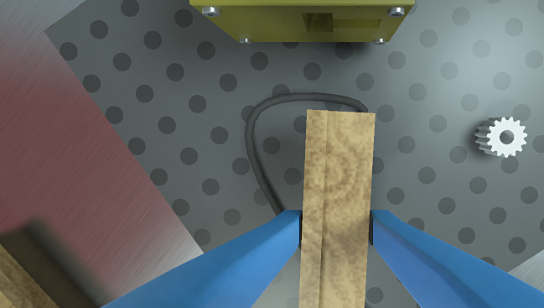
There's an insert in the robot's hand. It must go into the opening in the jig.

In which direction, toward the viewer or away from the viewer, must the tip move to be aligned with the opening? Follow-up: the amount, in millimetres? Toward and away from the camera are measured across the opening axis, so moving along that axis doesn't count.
Toward, 2 mm

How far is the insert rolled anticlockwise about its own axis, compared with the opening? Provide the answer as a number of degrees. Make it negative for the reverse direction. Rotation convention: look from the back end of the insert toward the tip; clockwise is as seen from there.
0.0

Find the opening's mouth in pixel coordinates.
(342, 23)

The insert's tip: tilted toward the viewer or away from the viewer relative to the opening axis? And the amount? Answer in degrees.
0.0 degrees

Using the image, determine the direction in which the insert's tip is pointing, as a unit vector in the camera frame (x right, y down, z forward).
[0.05, -1.00, -0.08]

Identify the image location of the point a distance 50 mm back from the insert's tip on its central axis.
(335, 229)

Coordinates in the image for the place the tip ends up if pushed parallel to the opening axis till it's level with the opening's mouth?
(341, 24)

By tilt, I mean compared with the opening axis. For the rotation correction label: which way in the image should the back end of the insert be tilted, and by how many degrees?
Right, 2.7°

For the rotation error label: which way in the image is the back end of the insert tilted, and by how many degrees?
Left, 2.7°

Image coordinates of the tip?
(341, 111)
